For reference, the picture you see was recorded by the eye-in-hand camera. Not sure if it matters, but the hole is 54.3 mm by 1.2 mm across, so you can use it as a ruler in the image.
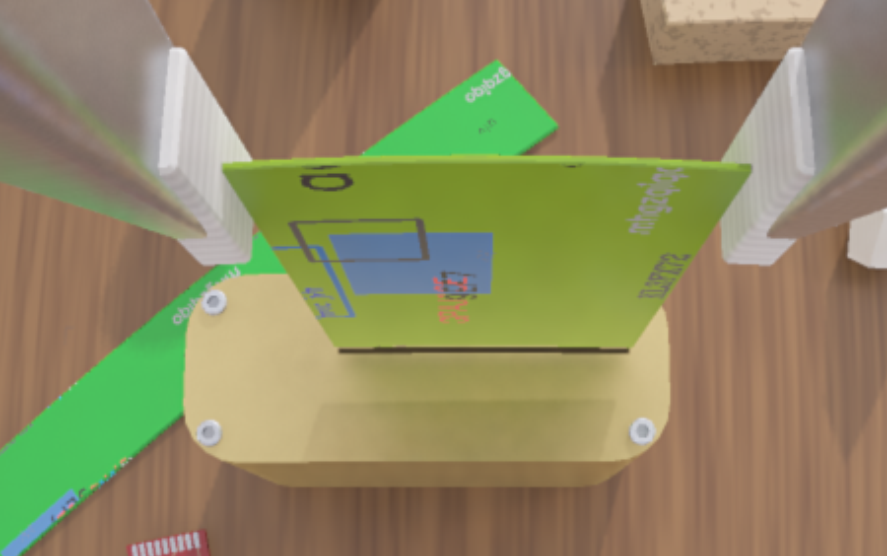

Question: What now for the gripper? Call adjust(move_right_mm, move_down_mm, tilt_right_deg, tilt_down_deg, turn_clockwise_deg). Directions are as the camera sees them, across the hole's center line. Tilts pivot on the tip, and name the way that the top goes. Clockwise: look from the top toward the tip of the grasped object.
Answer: adjust(0.0, 0.0, 0, 0, 0)
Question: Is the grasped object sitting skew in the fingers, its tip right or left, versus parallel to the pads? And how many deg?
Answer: 0 degrees
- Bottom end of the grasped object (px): [483, 343]
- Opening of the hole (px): [484, 349]
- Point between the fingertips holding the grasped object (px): [486, 206]
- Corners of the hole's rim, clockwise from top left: [344, 347], [624, 347], [624, 354], [343, 354]
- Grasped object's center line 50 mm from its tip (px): [485, 262]
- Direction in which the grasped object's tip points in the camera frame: [-0.01, 0.03, 1.00]
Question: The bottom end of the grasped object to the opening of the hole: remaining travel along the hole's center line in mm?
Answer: Unclear from nearly end-on: probably 0 to 16 mm. A look from the side would help.
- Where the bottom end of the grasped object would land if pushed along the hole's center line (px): [484, 349]
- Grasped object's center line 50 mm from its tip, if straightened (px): [482, 262]
